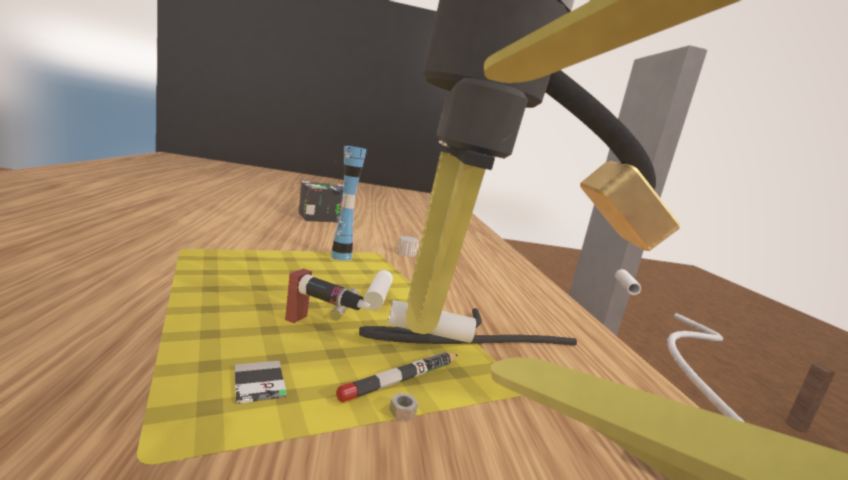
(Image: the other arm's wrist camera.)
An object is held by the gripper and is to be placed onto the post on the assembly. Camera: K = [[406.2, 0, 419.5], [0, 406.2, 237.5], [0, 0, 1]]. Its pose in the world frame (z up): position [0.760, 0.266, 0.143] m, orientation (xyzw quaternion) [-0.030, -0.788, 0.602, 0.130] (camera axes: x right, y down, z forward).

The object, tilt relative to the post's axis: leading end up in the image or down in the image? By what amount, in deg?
7° down
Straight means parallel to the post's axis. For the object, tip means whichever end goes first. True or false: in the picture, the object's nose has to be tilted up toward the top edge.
True
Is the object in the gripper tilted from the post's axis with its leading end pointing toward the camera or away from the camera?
Toward
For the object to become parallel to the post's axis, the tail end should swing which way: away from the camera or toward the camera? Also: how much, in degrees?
23° toward
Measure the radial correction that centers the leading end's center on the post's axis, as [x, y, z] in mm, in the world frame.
[0.8, 1.2, -0.8]
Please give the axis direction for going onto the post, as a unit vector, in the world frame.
[0.81, -0.58, 0.00]
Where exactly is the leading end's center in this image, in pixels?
(390, 312)
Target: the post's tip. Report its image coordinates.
(369, 307)
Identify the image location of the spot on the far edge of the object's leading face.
(389, 312)
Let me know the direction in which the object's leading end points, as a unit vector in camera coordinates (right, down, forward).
[-0.97, -0.23, -0.06]
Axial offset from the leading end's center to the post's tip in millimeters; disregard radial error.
14.6 mm
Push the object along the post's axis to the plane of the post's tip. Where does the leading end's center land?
(371, 305)
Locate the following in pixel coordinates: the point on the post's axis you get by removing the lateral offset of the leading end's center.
(389, 313)
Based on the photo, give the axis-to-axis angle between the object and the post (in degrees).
24
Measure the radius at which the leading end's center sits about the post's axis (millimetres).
1.6
